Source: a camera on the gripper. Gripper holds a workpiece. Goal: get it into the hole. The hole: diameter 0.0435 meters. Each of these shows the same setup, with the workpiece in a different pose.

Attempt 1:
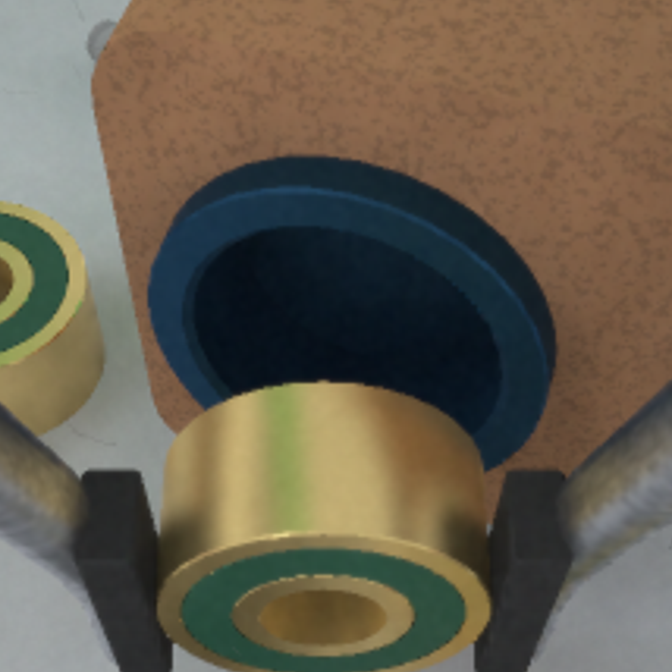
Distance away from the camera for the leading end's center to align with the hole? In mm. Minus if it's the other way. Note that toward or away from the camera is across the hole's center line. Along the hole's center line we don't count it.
-7.1
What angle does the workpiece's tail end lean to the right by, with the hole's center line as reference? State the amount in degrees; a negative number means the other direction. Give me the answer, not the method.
16
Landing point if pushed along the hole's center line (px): (351, 402)
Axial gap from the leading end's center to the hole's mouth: 14.5 mm

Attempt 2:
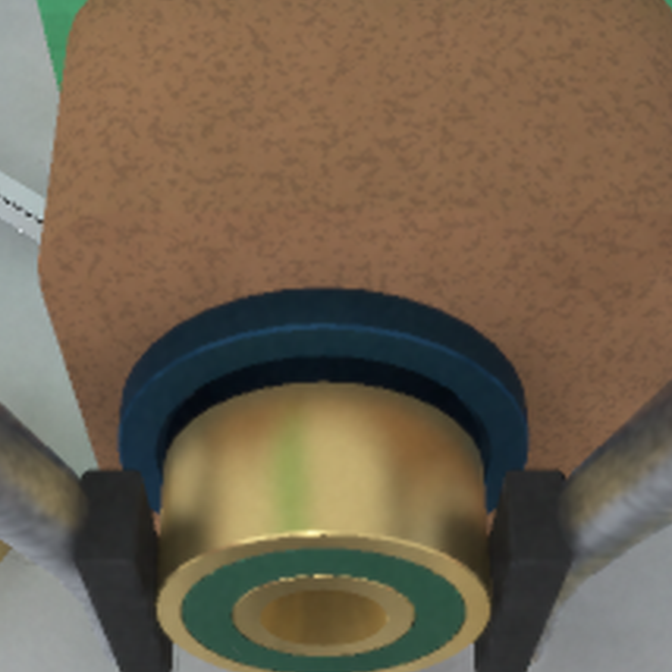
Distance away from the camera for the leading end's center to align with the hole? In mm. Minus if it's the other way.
0.0
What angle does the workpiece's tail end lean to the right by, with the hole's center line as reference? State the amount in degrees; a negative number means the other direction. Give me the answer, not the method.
0
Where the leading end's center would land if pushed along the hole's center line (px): (323, 465)
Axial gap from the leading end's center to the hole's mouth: 2.9 mm

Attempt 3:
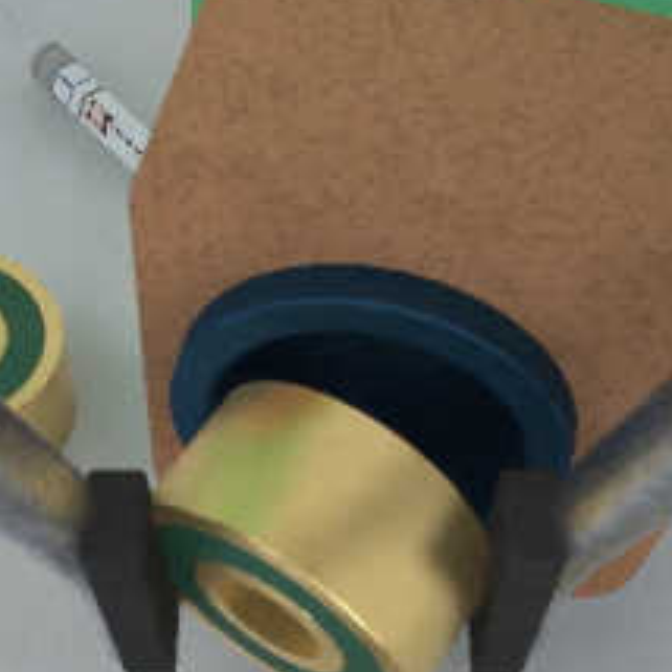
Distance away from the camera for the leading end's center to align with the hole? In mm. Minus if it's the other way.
0.0
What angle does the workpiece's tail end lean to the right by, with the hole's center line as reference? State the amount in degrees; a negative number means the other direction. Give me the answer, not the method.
-21
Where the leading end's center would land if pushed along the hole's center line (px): (366, 449)
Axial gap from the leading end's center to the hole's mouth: 8.6 mm

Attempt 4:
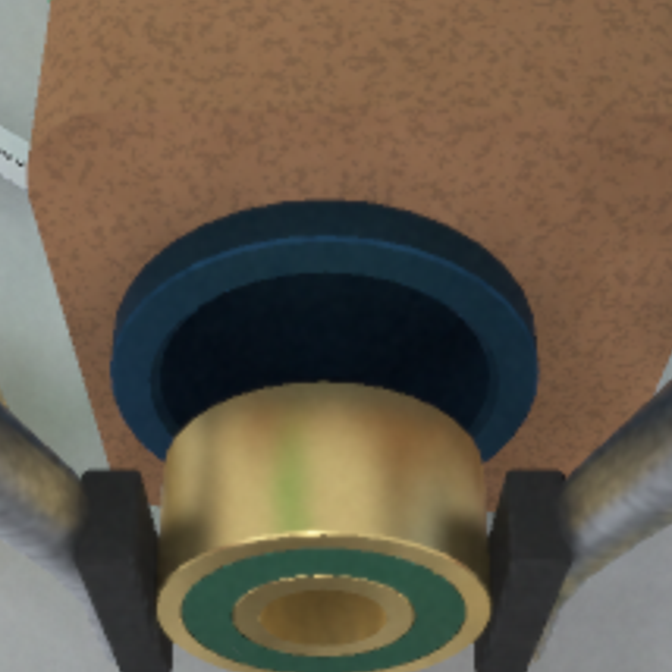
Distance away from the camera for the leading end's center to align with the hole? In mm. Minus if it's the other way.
-8.5
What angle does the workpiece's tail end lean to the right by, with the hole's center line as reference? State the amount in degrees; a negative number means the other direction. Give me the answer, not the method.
0
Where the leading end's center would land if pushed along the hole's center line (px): (323, 436)
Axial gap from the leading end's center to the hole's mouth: 7.6 mm

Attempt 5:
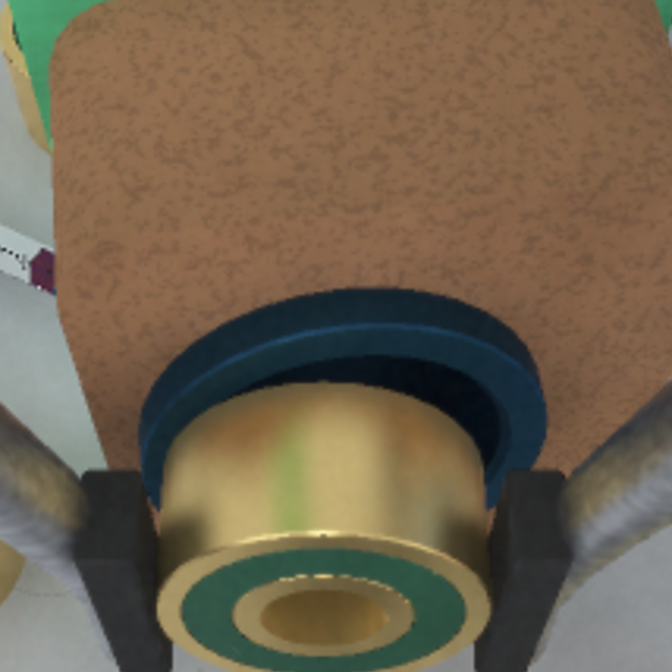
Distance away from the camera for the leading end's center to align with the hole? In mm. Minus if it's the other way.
0.7
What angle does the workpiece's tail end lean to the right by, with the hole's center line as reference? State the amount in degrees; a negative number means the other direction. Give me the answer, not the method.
-7
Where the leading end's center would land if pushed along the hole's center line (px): (321, 466)
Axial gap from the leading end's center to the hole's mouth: 2.7 mm

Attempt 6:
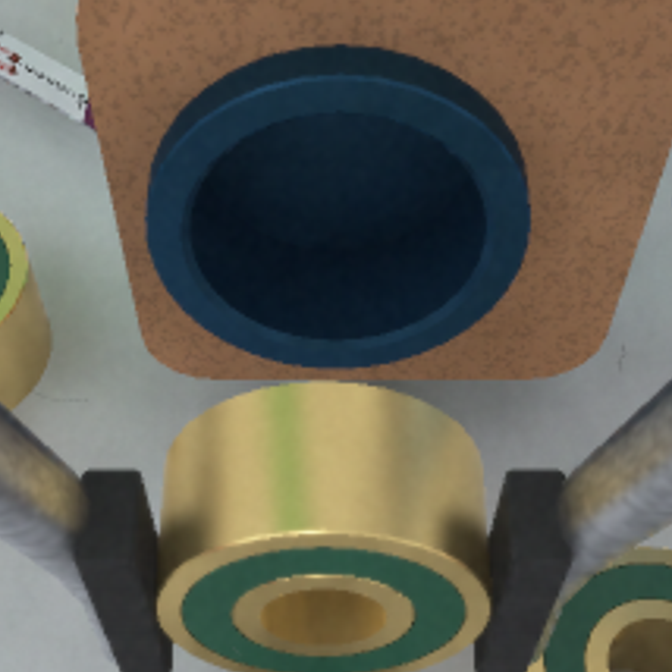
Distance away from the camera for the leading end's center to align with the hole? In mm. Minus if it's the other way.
-4.5
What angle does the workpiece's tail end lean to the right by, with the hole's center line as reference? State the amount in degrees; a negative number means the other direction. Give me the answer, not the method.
0
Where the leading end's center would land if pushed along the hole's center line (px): (323, 269)
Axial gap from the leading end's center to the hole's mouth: 38.0 mm

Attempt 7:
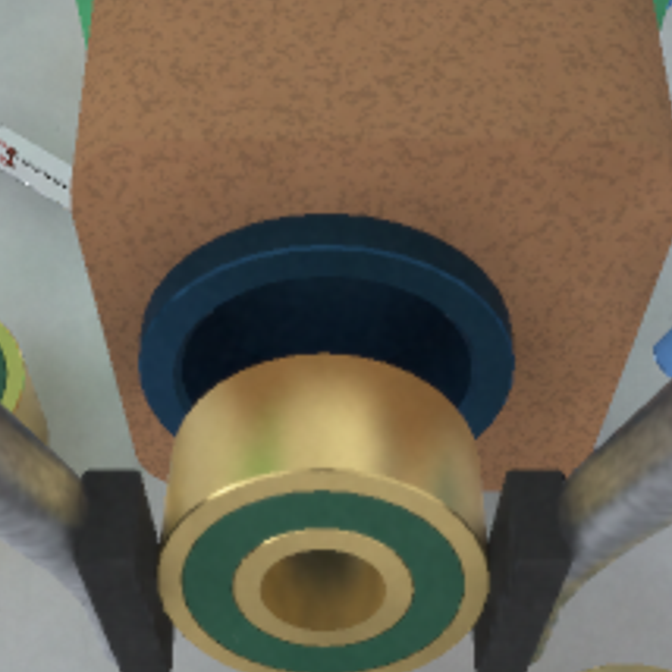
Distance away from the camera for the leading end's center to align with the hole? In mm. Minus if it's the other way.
3.3
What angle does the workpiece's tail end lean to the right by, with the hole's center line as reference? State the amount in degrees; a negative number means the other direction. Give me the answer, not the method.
-1
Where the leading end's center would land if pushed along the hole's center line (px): (324, 372)
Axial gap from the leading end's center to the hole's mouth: 18.7 mm

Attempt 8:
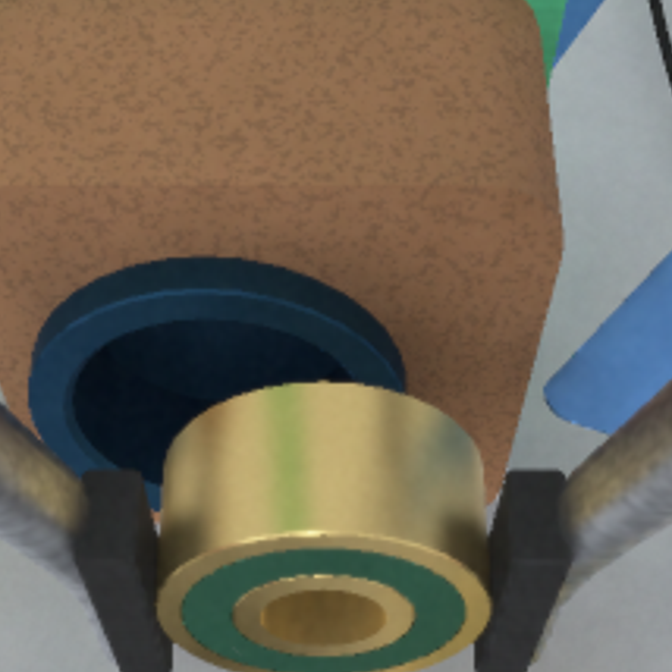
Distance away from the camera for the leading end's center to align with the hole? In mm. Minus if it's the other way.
9.4
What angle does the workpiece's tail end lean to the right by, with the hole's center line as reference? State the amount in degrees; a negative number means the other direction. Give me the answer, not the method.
0
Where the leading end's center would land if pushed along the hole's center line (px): (323, 389)
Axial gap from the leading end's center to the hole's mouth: 15.8 mm
